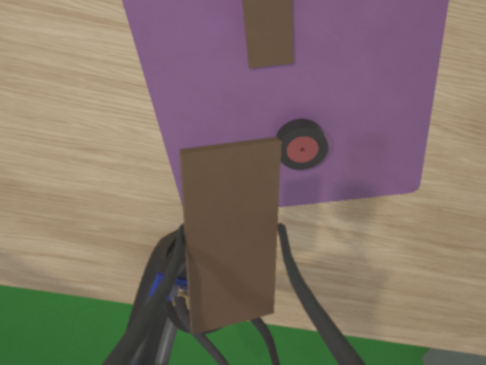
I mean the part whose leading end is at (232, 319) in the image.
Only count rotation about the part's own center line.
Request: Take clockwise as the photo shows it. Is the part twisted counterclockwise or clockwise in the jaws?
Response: Counterclockwise
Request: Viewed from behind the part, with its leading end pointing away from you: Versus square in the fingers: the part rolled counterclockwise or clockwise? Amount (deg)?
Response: Counterclockwise, 17.6°
